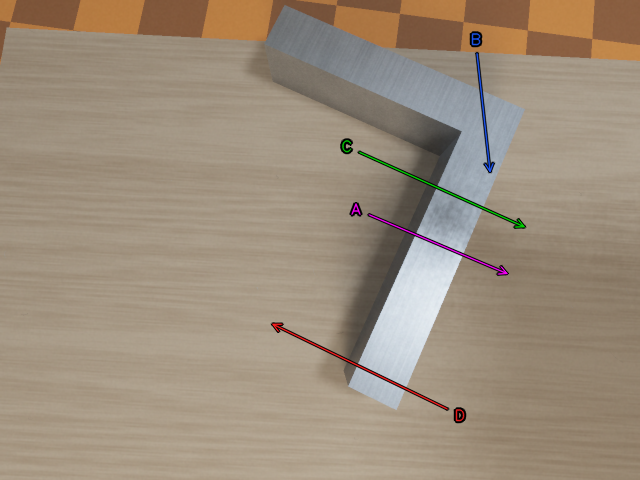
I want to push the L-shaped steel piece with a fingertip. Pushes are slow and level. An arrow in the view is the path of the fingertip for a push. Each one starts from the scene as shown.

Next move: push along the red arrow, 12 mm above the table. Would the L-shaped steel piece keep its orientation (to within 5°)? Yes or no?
No

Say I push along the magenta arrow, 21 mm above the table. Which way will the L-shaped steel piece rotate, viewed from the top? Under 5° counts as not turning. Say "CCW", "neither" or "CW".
CCW
